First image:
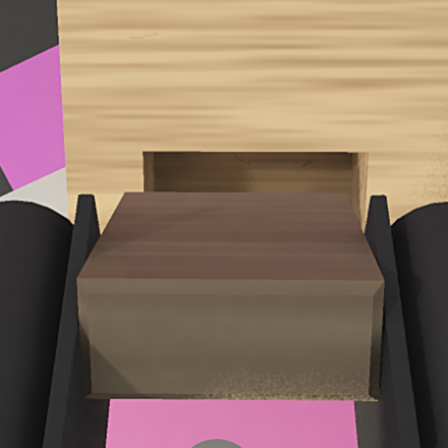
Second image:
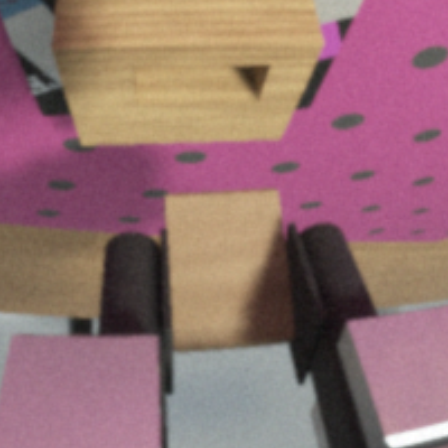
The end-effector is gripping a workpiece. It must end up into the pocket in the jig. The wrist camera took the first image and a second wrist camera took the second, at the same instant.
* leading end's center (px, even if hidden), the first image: [235, 236]
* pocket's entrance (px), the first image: [255, 212]
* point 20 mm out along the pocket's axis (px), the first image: [259, 255]
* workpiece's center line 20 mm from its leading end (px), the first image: [232, 297]
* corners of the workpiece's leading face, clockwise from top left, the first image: [134, 198], [336, 199], [333, 273], [136, 271]
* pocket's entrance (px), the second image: [200, 86]
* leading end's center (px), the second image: [219, 197]
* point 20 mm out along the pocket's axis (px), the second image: [206, 170]
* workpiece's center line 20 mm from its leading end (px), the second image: [227, 293]
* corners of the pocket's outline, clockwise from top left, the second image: [133, 68], [270, 65], [258, 102], [136, 105]
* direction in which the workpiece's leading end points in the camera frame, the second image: [-0.04, -0.90, 0.44]
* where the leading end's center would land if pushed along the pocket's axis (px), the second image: [210, 94]
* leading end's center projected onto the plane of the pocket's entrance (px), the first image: [235, 185]
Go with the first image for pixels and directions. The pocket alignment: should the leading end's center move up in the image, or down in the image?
down
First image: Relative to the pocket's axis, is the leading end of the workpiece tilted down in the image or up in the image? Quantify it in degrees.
0°
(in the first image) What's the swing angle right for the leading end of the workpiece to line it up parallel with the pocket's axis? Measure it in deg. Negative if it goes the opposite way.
-1
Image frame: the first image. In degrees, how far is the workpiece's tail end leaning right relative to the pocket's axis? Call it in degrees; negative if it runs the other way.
-1
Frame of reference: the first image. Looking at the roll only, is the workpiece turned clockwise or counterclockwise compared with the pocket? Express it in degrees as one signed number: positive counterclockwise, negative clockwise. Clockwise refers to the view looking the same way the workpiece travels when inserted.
0
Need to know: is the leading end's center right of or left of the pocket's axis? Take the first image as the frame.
left
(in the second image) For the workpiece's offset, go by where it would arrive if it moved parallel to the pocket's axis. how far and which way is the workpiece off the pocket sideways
2.2 mm right
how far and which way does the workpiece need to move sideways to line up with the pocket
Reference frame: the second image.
2.2 mm left
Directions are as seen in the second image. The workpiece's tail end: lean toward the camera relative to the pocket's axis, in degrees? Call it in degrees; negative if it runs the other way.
0
